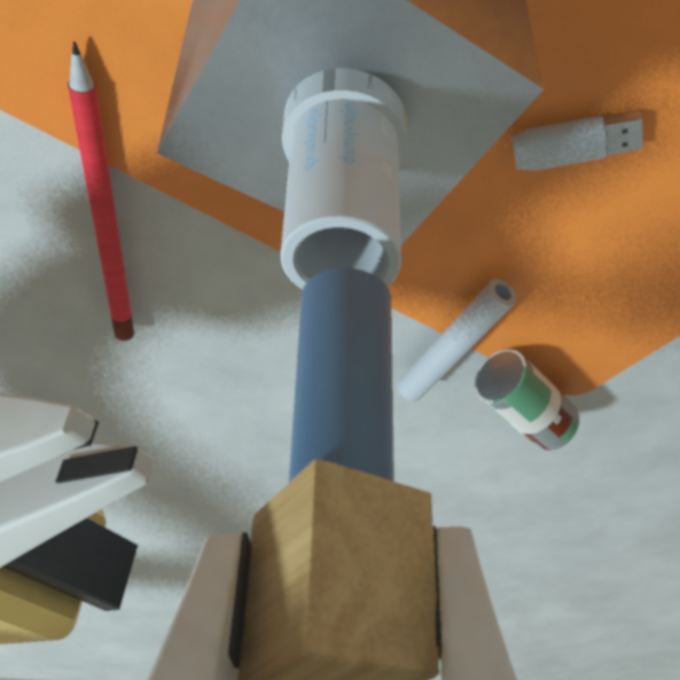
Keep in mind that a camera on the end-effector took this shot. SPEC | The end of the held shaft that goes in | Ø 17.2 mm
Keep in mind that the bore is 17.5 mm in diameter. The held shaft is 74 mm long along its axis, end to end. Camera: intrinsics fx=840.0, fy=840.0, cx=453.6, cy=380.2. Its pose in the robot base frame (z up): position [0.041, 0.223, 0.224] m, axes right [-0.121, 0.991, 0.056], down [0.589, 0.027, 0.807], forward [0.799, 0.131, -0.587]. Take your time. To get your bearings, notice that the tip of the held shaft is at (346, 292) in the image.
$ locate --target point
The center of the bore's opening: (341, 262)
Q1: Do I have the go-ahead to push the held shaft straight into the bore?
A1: Not yet. Shift the held shaft 1.2 mm left and 1.0 mm toward the camera. Then guide it straight in.
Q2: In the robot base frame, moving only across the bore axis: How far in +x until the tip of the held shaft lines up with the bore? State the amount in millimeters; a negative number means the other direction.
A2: -1.0
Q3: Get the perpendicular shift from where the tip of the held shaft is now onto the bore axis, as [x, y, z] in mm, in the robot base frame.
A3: [-1.0, -1.2, 0.0]
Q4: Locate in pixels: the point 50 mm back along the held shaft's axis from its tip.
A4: (340, 529)
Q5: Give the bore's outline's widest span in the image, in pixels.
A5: 90 px
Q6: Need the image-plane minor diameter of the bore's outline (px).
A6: 62 px
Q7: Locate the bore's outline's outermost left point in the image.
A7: (296, 260)
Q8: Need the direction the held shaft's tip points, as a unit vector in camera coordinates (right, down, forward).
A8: [-0.06, -0.81, 0.59]
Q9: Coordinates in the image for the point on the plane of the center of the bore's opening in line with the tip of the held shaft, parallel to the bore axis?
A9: (347, 266)
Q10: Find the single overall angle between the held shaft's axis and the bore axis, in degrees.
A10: 0°
